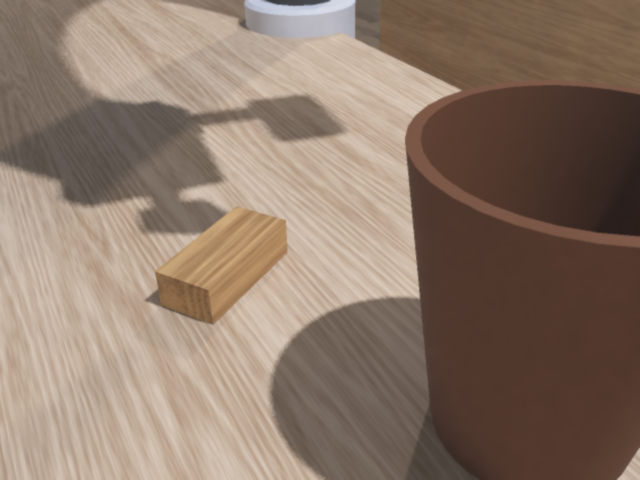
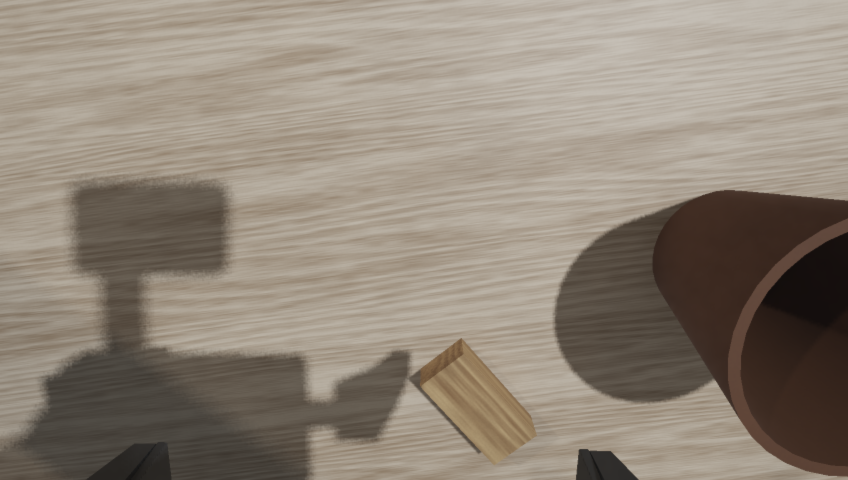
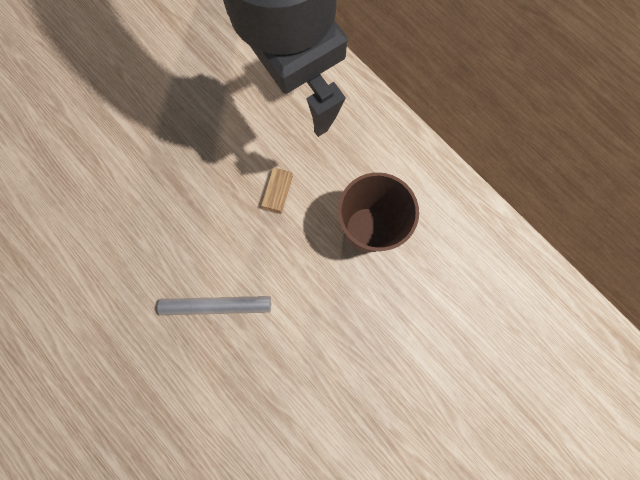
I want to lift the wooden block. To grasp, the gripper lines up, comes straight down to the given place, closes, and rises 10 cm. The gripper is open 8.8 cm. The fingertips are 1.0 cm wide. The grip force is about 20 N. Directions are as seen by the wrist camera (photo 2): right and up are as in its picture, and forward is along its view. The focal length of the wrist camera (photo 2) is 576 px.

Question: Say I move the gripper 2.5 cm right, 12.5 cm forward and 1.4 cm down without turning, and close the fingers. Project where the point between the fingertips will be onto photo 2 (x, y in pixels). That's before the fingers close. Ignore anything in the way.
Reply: (456, 385)

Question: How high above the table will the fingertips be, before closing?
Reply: 0.6 cm

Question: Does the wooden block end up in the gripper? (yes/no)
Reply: yes

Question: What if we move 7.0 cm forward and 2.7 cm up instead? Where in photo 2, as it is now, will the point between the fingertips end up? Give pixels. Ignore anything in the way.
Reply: (391, 305)

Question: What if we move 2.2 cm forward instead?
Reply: (381, 430)
